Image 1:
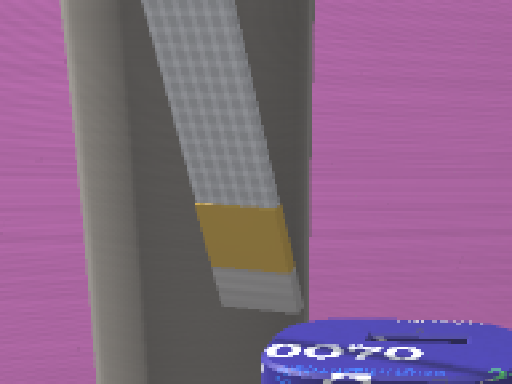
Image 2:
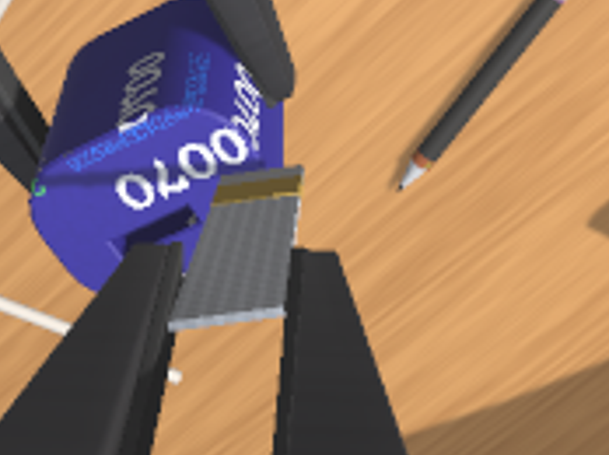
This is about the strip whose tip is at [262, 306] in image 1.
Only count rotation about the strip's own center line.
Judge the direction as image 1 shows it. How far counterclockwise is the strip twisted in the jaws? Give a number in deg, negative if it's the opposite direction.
10
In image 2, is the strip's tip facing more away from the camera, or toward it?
Away
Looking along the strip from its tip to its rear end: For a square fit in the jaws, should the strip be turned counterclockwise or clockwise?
Counterclockwise
